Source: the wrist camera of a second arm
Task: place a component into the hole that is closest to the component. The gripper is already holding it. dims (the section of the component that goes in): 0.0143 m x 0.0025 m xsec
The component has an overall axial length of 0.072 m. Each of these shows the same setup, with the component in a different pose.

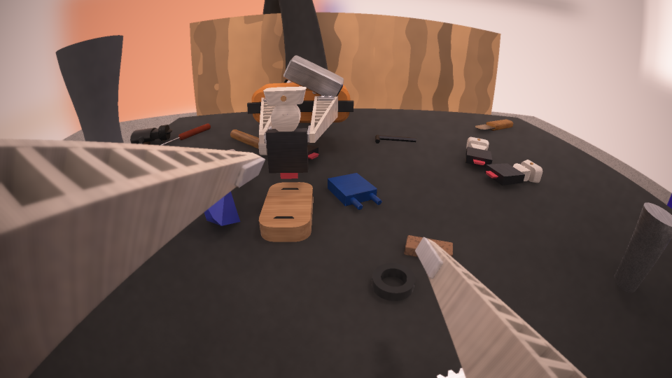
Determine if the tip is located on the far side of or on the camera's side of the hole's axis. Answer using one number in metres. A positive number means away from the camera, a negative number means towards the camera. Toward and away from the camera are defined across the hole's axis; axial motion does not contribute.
0.000
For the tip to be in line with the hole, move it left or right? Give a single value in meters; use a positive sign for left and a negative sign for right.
0.000
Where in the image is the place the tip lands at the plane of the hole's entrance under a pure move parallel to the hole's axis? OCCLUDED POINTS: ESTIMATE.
[290, 188]

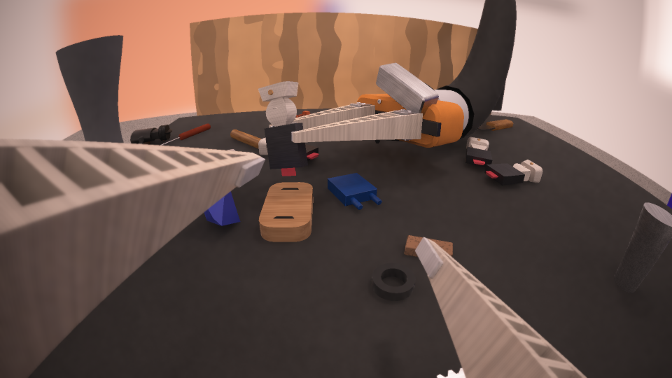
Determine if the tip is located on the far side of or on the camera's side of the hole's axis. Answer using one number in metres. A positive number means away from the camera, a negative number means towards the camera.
-0.003
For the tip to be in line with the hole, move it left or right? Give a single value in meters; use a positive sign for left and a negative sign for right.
0.000
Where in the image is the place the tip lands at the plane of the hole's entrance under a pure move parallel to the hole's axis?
[290, 190]

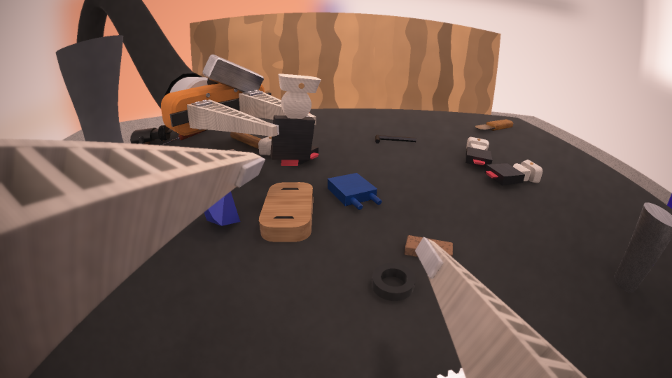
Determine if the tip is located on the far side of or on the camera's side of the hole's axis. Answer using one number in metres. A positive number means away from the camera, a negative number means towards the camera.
0.005
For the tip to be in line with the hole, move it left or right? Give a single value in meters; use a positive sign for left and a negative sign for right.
0.001
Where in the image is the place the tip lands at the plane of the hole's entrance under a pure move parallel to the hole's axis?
[290, 185]

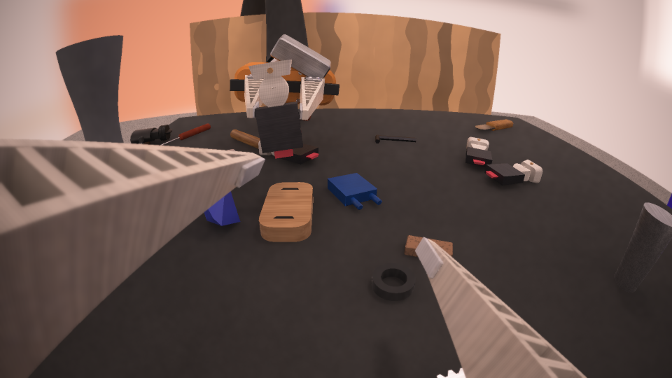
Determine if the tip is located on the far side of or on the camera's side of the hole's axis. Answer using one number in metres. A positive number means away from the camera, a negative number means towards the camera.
-0.005
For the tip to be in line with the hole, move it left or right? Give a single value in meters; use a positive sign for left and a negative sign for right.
-0.003
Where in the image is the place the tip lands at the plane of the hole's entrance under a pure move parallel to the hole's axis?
[286, 191]
